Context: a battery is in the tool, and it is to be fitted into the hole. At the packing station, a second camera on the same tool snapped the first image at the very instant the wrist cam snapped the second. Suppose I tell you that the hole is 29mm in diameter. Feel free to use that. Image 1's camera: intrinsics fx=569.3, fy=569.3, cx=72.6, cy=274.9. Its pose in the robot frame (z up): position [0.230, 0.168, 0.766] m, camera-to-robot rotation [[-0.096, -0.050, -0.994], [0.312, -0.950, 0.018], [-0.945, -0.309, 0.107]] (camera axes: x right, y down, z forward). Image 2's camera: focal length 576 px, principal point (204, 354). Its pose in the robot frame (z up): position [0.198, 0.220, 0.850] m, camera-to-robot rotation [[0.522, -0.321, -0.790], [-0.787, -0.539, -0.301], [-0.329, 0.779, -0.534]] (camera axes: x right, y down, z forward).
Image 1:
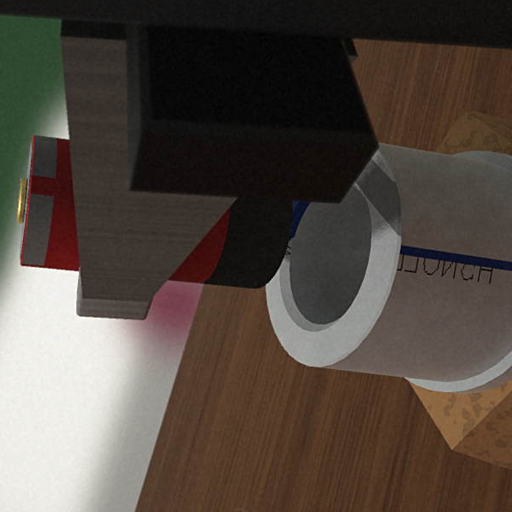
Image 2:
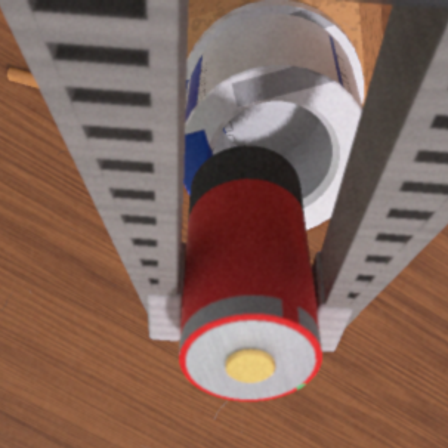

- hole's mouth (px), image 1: (319, 252)
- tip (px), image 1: (262, 227)
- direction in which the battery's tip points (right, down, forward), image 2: [0.03, -0.79, 0.62]
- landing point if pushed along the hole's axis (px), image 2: (245, 169)

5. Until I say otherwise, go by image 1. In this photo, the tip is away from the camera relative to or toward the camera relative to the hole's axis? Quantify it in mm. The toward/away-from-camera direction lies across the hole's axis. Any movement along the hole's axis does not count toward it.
away, 6 mm

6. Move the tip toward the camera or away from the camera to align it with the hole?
toward
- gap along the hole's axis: 10 mm
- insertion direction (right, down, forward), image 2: [0.05, -0.77, 0.64]
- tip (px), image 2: (245, 194)
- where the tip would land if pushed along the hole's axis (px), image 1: (307, 234)
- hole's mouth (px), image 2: (272, 162)

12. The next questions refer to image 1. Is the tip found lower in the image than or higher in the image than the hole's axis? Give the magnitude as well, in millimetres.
higher, 3 mm

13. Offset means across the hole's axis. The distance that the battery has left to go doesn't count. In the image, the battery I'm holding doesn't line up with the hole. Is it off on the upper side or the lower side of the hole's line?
upper
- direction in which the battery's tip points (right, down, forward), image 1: [0.99, 0.10, 0.12]
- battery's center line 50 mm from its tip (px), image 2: (250, 363)
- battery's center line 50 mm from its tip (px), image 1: (25, 201)

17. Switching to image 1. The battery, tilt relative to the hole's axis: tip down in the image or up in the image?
up
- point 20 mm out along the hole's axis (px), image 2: (275, 213)

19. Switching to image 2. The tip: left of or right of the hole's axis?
left

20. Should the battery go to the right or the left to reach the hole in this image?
The right
